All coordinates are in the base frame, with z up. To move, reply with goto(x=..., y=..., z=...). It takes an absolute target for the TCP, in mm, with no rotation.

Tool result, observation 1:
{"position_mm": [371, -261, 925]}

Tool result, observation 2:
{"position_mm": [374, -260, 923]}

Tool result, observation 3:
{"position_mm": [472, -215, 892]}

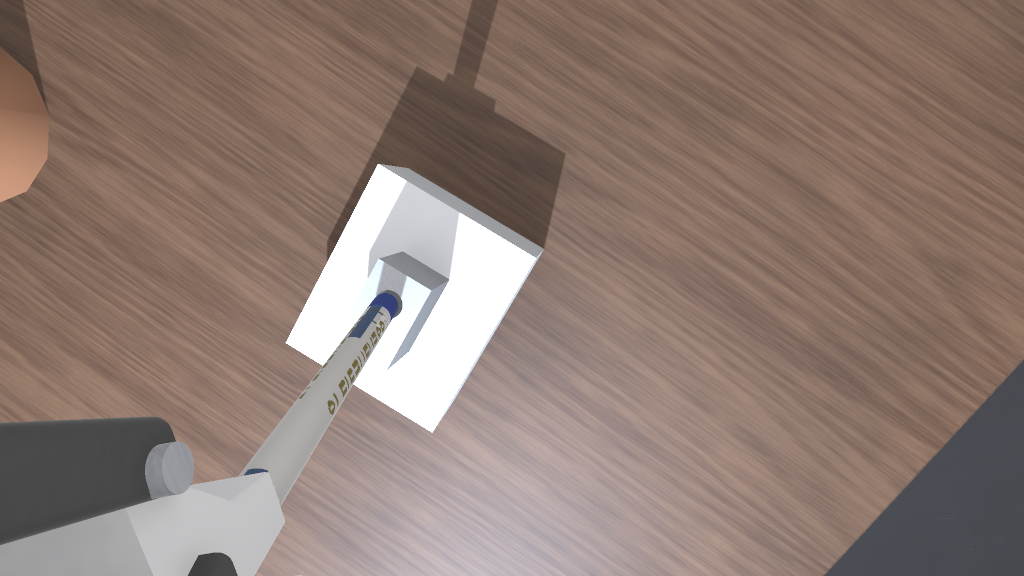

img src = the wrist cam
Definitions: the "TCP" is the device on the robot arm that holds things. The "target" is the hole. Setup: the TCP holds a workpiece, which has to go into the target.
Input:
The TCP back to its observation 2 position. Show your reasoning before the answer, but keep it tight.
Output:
Now at [472, -215, 892]
Move by [-98, -45, 31]
x: 472 - 98 = 374
y: -215 - 45 = -260
z: 892 + 31 = 923
=> goto(x=374, y=-260, z=923)
